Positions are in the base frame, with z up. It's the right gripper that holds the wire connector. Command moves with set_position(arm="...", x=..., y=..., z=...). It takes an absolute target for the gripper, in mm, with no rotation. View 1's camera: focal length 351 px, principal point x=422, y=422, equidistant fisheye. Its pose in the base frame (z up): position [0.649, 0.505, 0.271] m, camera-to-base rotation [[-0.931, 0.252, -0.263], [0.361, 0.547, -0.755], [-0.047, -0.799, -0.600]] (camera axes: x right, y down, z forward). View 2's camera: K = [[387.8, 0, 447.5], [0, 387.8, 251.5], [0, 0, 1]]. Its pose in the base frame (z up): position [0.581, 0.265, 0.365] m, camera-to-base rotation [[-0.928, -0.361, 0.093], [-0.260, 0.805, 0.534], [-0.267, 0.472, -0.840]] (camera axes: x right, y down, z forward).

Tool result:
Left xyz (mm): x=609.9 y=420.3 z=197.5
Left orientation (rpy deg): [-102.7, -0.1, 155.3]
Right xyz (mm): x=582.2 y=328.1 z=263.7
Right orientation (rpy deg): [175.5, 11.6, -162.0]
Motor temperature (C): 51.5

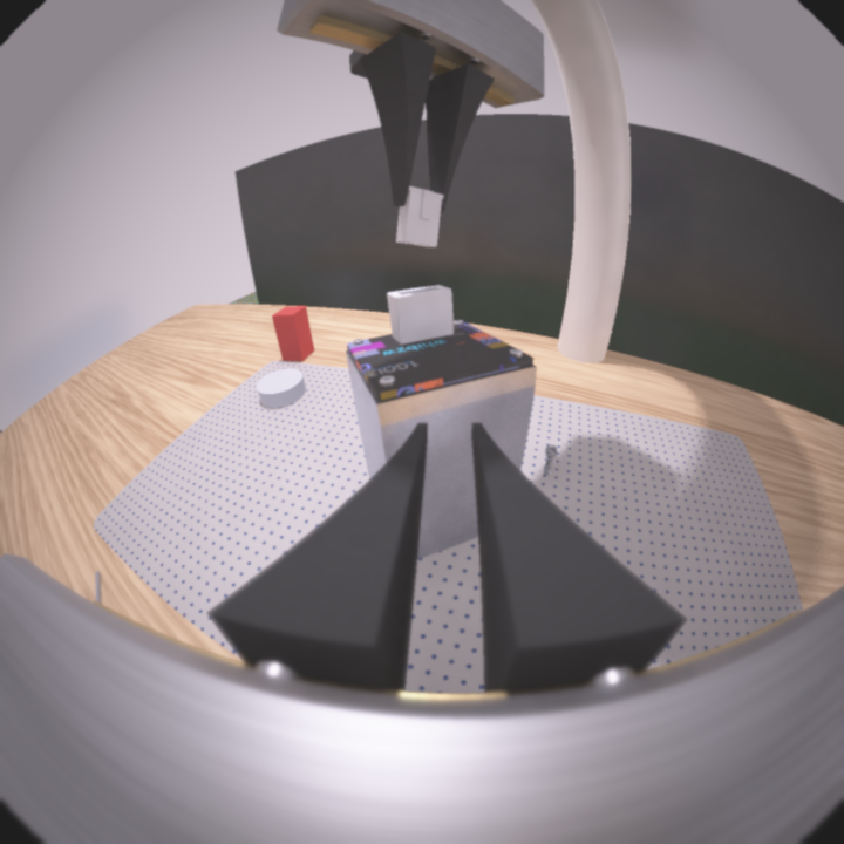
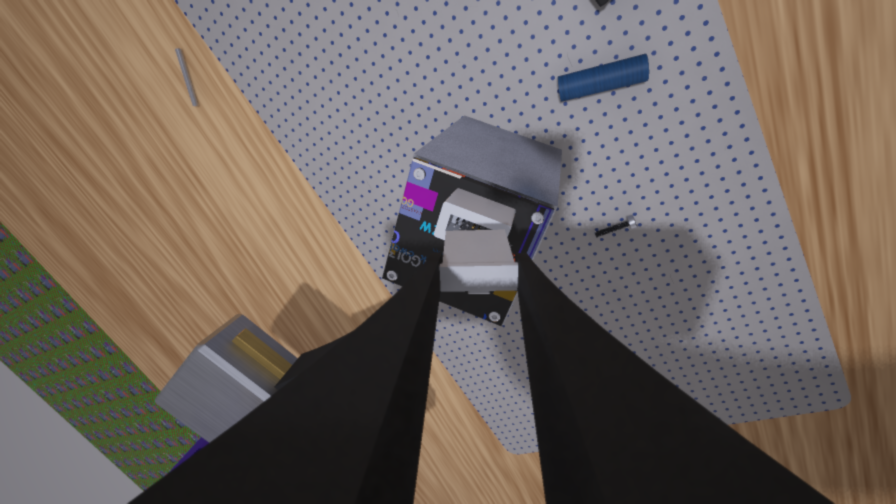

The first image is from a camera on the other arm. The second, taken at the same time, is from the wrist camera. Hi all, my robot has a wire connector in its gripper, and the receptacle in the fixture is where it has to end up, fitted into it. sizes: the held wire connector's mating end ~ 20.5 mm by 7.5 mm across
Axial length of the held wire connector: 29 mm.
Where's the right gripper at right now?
x=582.2 y=328.1 z=263.7
